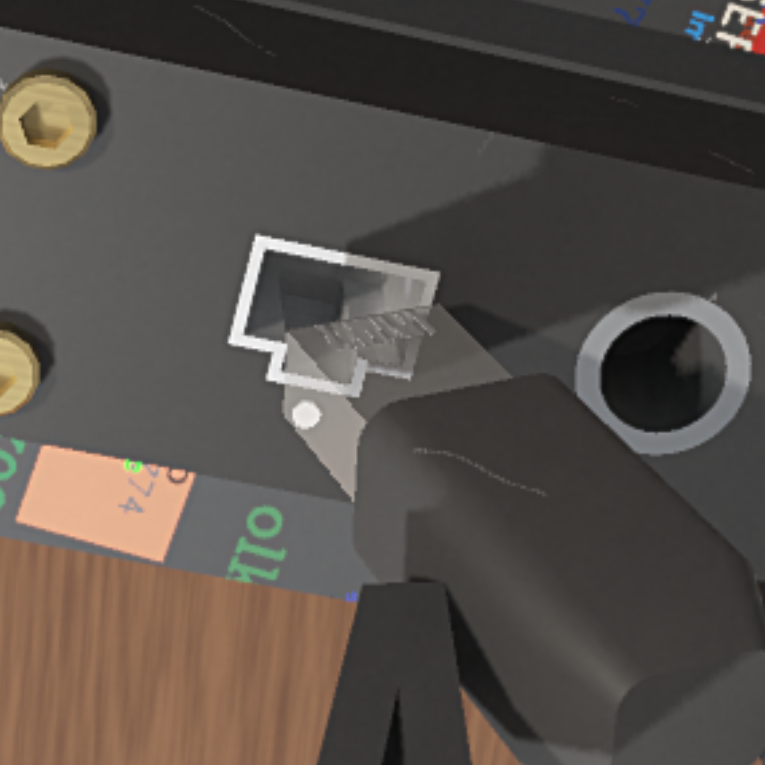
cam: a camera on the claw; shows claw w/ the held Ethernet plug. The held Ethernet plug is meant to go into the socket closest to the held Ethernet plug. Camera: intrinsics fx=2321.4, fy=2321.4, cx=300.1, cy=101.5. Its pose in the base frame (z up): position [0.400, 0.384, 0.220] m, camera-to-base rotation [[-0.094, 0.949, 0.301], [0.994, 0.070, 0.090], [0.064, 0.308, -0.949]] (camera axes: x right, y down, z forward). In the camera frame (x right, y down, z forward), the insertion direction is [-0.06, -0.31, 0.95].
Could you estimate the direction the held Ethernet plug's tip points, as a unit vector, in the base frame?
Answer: [-0.06, -0.35, -0.94]

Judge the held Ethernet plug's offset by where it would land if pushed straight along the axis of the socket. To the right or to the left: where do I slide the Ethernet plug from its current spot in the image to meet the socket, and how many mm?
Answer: To the left, 1 mm

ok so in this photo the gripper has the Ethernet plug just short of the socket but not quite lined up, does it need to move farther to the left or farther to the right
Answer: farther to the left

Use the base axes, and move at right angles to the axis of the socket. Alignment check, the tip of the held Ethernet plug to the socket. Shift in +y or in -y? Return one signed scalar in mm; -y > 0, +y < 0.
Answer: +2

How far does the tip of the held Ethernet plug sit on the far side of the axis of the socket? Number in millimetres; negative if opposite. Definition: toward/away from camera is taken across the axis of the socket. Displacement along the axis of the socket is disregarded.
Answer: +2

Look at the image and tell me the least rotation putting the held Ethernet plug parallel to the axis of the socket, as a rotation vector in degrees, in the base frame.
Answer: [20, -4, 0]

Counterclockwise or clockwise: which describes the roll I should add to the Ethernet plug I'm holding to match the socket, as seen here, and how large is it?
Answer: Clockwise, 13°.

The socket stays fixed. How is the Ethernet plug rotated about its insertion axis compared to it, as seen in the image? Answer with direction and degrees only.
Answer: counterclockwise 13 degrees

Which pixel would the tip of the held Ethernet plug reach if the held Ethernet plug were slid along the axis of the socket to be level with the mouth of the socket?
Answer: (354, 329)

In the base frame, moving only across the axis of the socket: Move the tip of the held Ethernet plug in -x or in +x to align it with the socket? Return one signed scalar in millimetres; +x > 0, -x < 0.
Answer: -2

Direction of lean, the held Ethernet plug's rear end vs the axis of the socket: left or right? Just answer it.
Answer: right

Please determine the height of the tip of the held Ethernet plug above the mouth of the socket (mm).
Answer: 5 mm

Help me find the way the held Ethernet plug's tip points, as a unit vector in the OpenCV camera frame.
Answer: [-0.40, -0.37, 0.84]

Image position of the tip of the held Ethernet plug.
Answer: (360, 357)

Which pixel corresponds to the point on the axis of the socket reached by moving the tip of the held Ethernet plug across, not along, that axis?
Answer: (339, 335)

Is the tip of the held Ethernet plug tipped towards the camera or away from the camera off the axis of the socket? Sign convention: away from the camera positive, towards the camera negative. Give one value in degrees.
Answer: -10

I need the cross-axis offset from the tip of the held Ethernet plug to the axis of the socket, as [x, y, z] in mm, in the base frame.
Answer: [-1.6, -1.6, 0.0]

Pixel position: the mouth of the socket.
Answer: (334, 307)
